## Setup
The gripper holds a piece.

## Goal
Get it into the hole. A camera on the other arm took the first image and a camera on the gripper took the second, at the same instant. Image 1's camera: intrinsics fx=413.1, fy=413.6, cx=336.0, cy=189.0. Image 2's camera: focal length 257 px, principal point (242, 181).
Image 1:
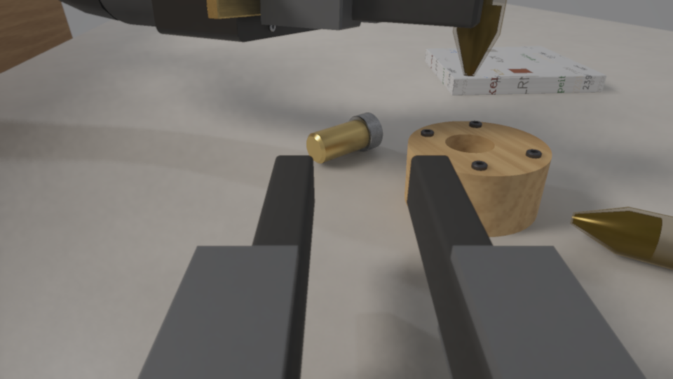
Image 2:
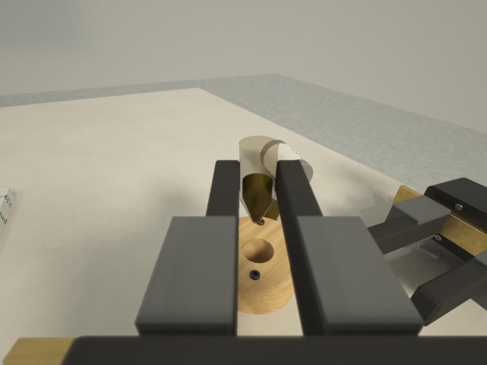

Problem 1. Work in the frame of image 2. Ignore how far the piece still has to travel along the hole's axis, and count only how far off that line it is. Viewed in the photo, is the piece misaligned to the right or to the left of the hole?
Left
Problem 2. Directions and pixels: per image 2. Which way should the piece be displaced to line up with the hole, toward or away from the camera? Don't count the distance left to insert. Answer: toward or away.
away
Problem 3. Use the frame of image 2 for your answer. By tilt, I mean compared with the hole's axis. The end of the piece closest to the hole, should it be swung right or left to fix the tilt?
It should be swung left.
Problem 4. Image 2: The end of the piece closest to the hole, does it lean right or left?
It leans right.
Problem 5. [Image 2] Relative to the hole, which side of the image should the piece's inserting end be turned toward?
Left
